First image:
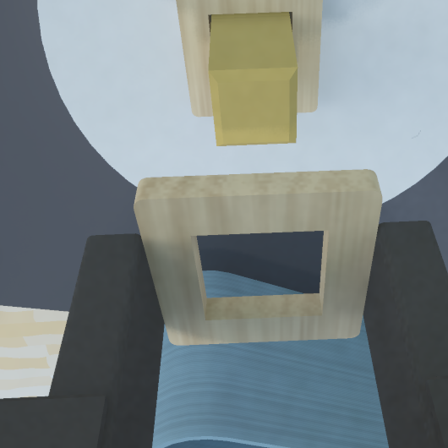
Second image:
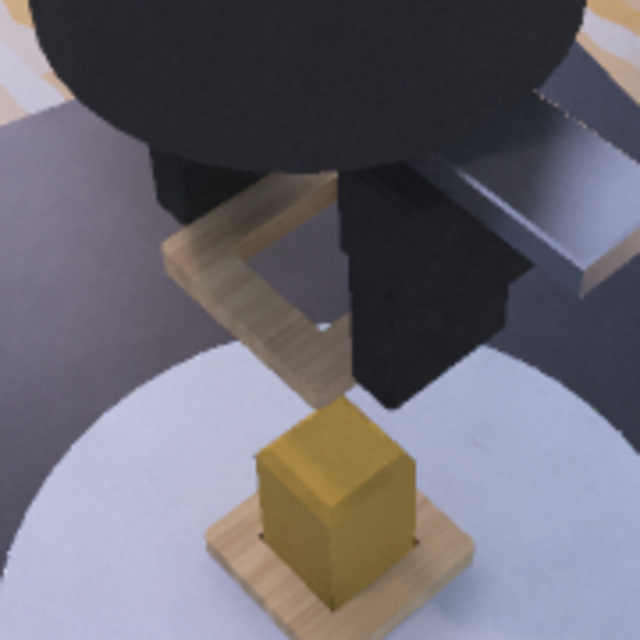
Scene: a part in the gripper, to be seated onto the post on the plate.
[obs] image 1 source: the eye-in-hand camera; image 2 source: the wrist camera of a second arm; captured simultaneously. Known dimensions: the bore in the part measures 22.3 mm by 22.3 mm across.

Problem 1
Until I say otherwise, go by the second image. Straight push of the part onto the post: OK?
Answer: Yes. It's lined up and straight, so guide it straight on.
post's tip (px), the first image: (255, 113)
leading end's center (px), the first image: (261, 256)
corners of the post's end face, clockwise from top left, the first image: (217, 82), (289, 79), (289, 141), (223, 144)
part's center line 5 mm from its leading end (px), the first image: (262, 276)
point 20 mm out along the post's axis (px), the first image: (257, 163)
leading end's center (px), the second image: (330, 274)
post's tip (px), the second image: (335, 451)
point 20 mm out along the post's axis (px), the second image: (332, 385)
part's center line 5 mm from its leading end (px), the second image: (329, 253)
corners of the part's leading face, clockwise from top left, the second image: (160, 269), (341, 152), (501, 279), (317, 414)
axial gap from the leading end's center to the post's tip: 49 mm
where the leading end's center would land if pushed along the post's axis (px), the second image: (337, 448)
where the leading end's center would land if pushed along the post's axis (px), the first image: (254, 110)
